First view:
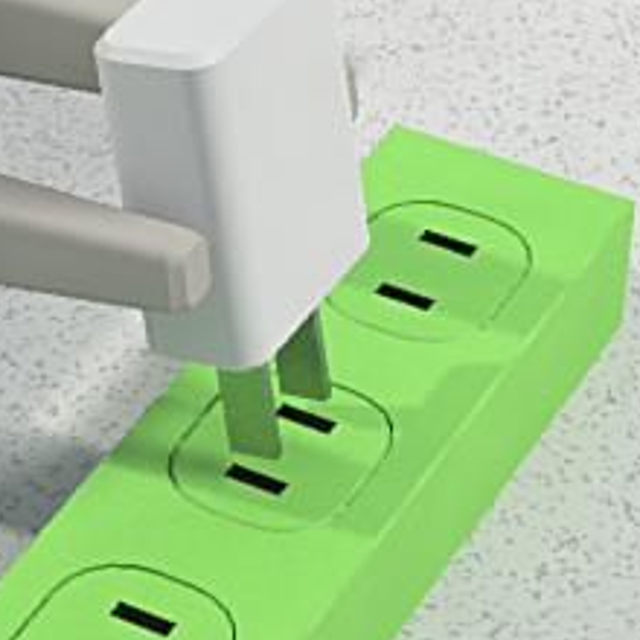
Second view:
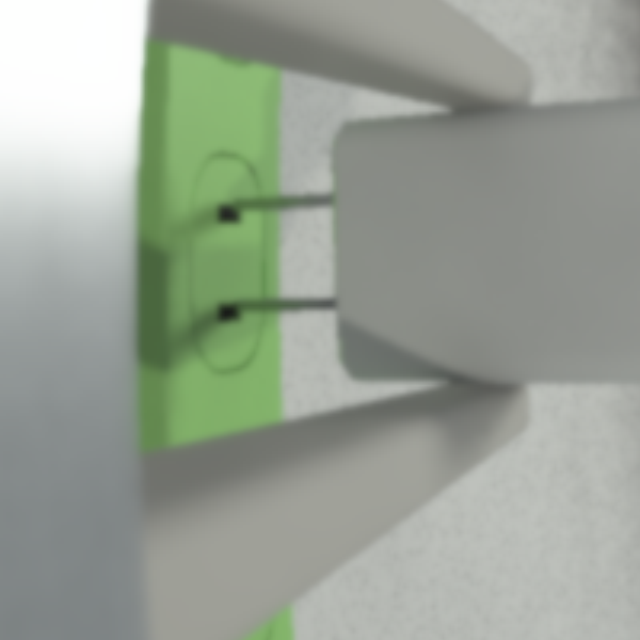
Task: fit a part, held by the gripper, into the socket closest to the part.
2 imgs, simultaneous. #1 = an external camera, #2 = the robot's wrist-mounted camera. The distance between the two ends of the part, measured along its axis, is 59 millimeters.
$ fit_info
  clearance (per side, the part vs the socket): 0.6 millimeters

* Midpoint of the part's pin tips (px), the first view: [282, 425]
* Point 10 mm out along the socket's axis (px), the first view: [283, 384]
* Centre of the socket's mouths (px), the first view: [281, 448]
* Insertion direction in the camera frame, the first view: [0.01, 0.80, 0.59]
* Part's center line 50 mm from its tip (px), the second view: [610, 241]
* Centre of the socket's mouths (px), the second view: [229, 262]
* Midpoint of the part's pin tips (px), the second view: [246, 255]
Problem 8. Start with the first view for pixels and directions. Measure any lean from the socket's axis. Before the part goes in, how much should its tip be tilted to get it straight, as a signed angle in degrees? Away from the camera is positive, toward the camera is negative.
+6.4°
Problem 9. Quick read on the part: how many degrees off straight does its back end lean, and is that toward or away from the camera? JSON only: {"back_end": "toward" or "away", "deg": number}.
{"back_end": "away", "deg": 6.4}
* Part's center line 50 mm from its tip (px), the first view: [222, 57]
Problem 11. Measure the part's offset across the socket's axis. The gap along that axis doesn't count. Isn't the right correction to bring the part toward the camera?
Yes
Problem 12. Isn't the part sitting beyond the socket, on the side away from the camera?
Yes
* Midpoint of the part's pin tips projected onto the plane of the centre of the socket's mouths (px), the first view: [281, 443]
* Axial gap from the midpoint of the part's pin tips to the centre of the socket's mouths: 2.7 mm
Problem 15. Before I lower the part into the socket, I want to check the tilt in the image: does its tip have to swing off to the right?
No
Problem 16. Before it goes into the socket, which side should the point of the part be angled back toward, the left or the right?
It should be angled back toward the left.
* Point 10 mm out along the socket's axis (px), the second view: [299, 262]
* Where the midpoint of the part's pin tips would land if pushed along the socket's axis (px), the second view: [227, 255]
